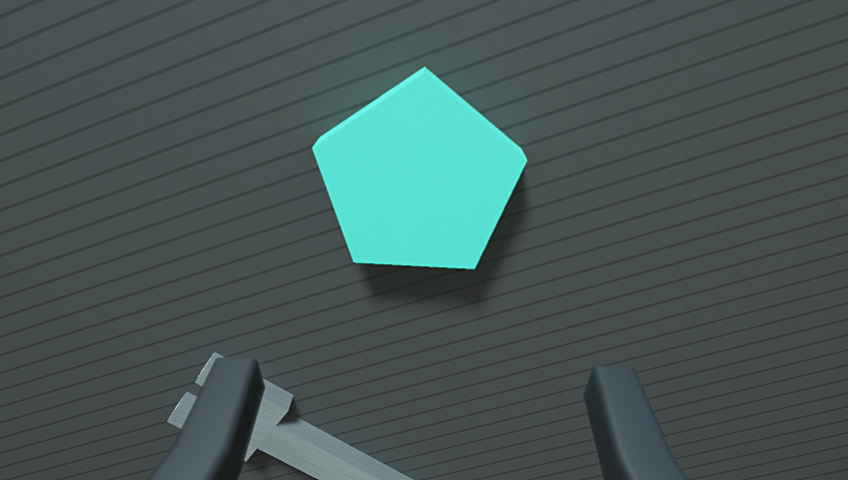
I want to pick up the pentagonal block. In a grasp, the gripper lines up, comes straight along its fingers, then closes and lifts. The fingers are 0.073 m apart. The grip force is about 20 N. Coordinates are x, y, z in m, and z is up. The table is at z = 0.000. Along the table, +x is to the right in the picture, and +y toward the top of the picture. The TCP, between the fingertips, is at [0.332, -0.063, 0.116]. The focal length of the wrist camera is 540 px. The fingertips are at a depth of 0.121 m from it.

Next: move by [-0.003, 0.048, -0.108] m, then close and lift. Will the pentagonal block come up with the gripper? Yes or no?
No
